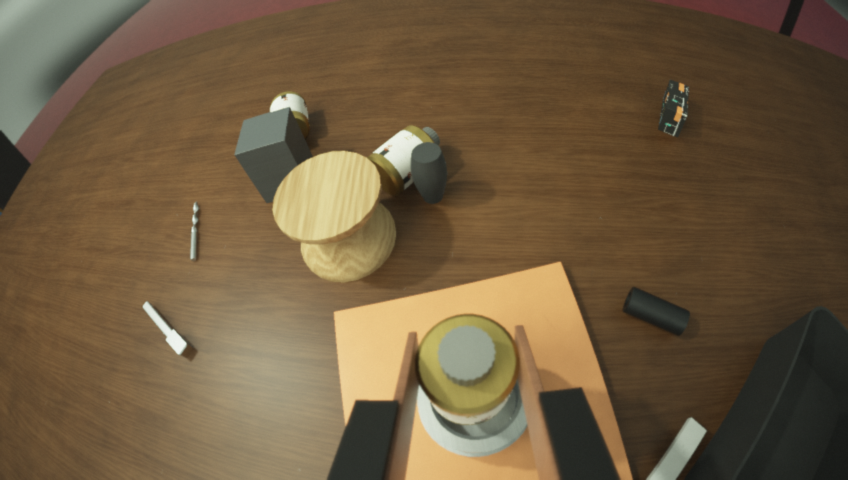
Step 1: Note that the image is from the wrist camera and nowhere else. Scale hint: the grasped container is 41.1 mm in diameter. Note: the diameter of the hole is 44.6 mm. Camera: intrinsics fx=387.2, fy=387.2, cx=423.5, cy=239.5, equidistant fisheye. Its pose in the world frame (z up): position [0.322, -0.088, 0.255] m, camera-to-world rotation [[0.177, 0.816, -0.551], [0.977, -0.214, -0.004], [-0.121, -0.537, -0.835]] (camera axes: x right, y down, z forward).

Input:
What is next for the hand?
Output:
Shift the grasped container 3.4 mm right and 3.4 mm toward the bottom of the picture. Then guide it straight in.
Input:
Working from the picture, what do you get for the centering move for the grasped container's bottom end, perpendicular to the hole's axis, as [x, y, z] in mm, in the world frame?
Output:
[3.9, 2.8, 0.0]
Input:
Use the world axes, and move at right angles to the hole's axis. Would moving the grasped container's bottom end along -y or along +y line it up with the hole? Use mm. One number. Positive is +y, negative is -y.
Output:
2.8
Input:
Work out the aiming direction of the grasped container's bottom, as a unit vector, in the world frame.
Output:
[0.00, 0.00, -1.00]
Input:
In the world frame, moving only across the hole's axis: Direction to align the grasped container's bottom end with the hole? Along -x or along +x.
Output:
+x
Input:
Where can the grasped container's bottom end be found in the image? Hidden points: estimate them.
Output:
(469, 385)
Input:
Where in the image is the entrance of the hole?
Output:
(476, 394)
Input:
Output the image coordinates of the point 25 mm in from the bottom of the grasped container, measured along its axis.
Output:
(468, 375)
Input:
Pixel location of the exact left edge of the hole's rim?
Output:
(433, 395)
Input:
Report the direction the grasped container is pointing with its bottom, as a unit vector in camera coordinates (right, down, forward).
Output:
[0.12, 0.54, 0.83]
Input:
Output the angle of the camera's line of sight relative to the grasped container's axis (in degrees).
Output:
11.1
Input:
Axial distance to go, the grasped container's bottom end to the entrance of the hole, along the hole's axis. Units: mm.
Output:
Can't tell exactly when looking along the axis: about 0 to 20 mm. A side view would settle it.
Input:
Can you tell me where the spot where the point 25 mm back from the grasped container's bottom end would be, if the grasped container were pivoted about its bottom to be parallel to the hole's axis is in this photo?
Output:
(468, 375)
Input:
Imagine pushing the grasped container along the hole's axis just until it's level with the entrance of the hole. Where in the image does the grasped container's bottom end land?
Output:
(469, 388)
